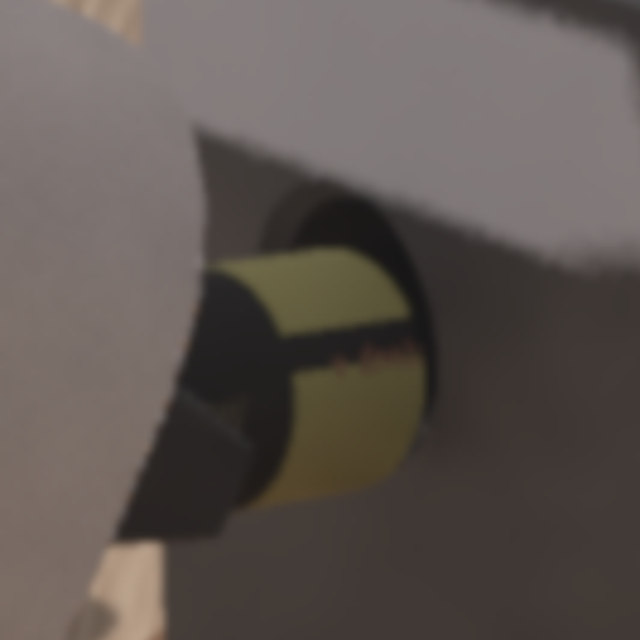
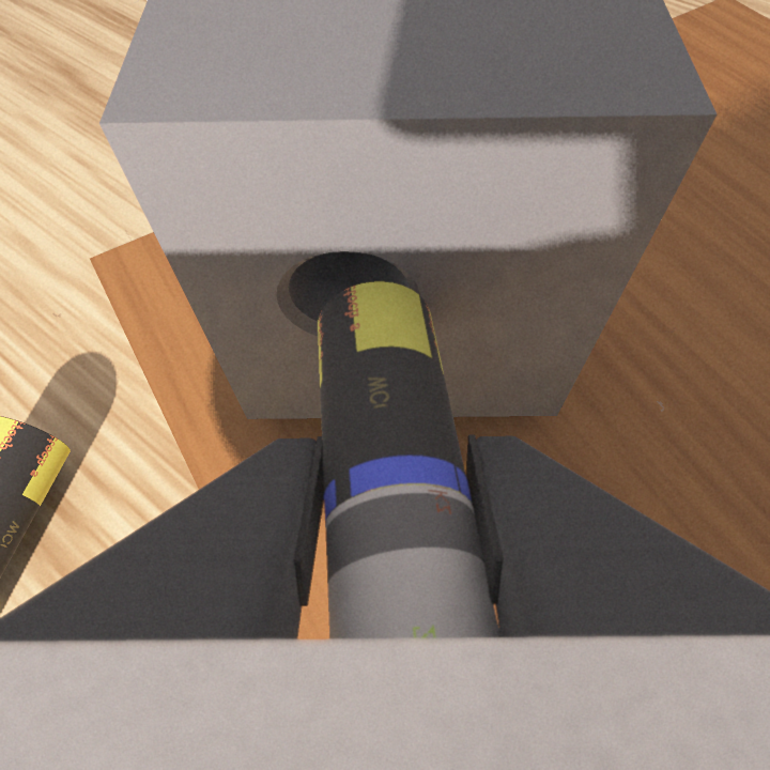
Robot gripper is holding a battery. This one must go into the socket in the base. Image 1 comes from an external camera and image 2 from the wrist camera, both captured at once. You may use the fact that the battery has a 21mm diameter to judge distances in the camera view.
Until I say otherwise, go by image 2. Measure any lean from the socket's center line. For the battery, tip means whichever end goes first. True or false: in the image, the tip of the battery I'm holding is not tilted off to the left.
False

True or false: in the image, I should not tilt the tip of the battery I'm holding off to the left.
True

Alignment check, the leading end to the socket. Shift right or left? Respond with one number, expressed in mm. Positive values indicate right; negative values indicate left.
-4.8

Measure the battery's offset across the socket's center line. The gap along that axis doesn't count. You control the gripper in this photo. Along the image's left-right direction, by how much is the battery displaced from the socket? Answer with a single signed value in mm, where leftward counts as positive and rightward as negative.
-4.8 mm

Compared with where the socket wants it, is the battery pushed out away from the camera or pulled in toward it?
Pushed out

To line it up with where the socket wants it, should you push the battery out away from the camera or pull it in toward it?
Pull in

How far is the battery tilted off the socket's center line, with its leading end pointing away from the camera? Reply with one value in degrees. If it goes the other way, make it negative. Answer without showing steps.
9

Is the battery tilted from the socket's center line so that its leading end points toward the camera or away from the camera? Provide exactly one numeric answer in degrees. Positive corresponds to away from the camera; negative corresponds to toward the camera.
9

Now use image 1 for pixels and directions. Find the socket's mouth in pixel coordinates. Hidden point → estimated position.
(344, 326)

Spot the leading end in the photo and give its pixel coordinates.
(342, 369)

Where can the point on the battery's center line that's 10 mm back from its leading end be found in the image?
(257, 382)

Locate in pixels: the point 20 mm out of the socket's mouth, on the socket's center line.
(159, 379)

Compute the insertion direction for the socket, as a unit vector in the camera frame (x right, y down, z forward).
[0.75, -0.15, 0.64]

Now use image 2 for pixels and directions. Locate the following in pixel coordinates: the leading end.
(374, 324)

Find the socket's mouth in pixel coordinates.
(349, 301)

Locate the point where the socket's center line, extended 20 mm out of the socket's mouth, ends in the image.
(345, 395)

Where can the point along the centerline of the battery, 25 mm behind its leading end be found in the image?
(388, 436)

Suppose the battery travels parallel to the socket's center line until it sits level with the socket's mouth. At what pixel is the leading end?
(374, 307)

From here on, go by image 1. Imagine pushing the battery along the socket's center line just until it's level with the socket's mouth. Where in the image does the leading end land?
(378, 359)

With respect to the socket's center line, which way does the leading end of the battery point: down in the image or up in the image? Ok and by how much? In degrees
down, 6 deg
